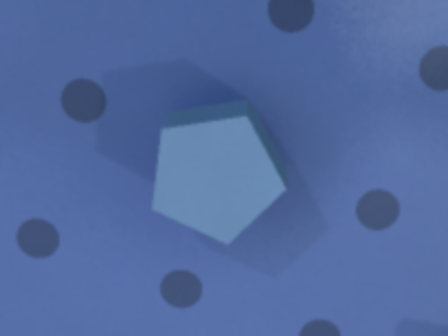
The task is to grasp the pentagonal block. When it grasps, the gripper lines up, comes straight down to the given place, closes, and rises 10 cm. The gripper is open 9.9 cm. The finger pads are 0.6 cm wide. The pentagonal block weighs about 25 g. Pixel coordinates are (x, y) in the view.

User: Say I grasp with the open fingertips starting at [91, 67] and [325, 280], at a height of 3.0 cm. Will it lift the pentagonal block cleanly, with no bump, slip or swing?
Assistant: No
